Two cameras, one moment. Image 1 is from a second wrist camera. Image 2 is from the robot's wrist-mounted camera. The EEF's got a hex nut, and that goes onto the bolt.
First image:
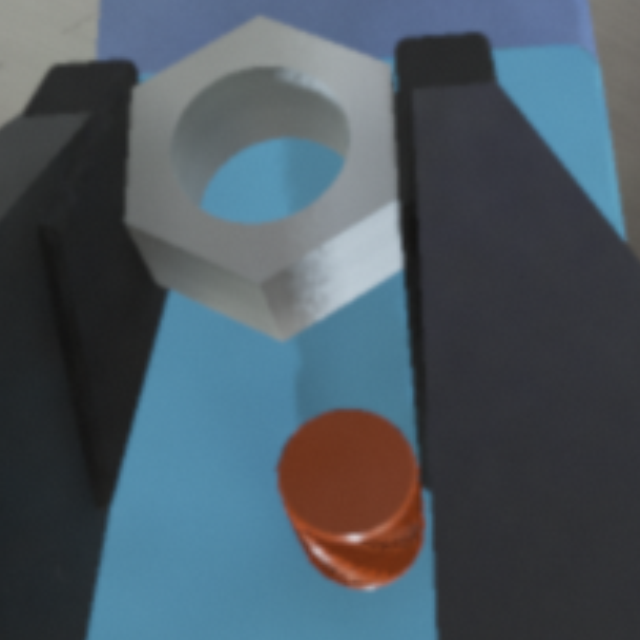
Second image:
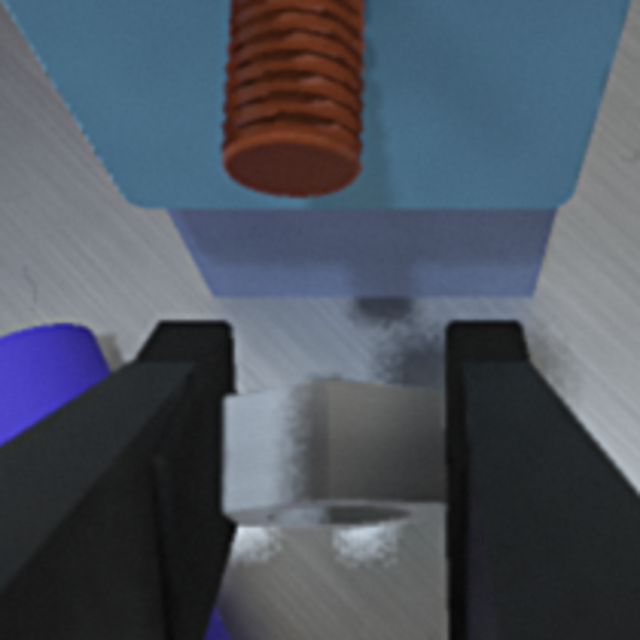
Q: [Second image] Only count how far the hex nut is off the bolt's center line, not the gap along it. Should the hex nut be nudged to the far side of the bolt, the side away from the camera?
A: No
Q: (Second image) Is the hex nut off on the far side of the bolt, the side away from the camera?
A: Yes
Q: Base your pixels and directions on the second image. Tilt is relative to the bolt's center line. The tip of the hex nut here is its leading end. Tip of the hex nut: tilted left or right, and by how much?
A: Left by 2°
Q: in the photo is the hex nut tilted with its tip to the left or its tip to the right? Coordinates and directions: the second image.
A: left
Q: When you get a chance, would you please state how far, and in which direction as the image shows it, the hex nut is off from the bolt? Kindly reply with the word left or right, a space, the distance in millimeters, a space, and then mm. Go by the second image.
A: right 4.6 mm
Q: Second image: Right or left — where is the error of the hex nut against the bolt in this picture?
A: Right
